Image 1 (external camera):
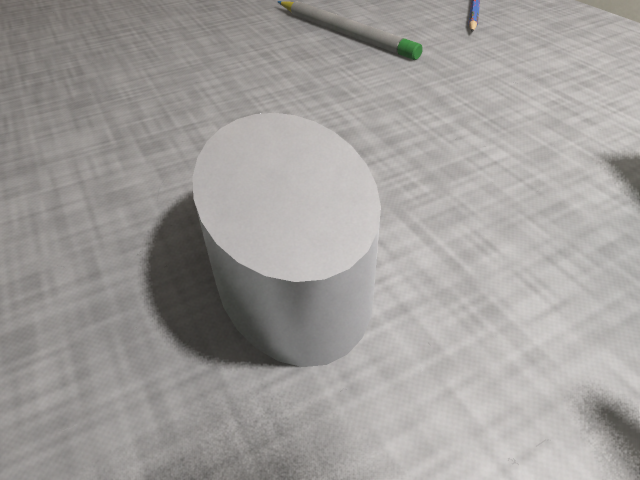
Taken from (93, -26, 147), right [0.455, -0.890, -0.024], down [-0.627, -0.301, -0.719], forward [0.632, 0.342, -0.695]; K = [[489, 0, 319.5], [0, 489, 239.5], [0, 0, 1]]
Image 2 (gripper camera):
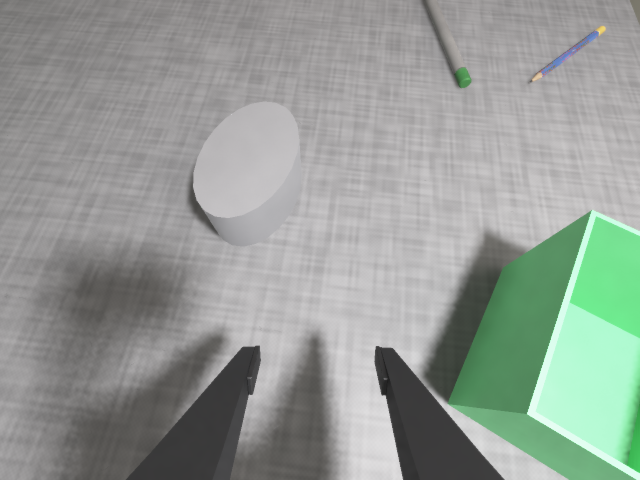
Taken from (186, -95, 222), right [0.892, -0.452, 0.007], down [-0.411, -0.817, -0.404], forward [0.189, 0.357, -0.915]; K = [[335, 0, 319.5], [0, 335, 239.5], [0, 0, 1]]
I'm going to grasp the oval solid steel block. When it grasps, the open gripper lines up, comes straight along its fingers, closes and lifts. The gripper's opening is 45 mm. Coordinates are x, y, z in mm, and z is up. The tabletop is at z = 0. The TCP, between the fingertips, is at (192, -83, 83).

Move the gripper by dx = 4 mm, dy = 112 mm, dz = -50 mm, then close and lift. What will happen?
A finger hits the oval solid steel block on the way in.

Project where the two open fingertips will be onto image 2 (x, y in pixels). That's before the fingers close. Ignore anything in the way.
(210, 196) and (280, 197)

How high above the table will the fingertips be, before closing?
33 mm

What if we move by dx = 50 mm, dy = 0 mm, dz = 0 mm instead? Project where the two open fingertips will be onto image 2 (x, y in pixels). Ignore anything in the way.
(370, 296) and (477, 297)
